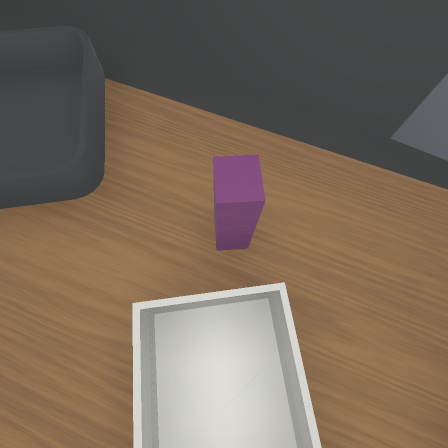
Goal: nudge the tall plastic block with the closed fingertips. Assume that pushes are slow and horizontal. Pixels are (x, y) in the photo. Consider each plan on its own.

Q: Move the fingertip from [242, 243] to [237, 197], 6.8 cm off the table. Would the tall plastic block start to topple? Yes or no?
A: Yes

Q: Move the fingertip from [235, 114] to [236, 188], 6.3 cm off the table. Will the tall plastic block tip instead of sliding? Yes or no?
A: Yes
